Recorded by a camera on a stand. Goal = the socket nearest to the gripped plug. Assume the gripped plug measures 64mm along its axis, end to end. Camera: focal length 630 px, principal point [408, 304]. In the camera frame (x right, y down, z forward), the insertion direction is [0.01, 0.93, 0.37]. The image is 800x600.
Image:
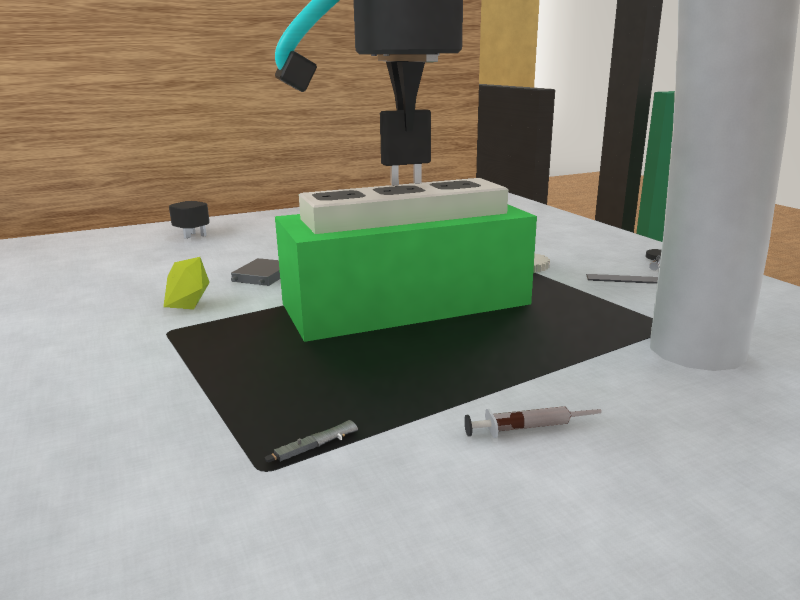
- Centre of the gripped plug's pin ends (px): [406, 184]
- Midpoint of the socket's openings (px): [398, 189]
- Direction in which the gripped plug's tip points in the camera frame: [0.01, 0.93, 0.37]
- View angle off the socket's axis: 79°
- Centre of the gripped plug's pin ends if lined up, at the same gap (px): [398, 187]
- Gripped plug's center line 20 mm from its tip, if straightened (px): [406, 162]
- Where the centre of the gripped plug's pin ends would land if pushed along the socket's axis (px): [406, 187]
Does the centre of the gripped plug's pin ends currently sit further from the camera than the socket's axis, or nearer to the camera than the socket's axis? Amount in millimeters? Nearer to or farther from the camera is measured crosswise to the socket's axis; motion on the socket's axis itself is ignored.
Unclear from this view: probably between 3 mm further and 21 mm further. A closer look or another angle would help.
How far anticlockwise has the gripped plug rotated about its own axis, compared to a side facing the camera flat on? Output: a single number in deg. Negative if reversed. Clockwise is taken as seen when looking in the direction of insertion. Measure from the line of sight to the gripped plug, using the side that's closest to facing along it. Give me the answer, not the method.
+19
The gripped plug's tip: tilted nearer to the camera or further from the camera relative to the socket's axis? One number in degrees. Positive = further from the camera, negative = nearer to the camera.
0
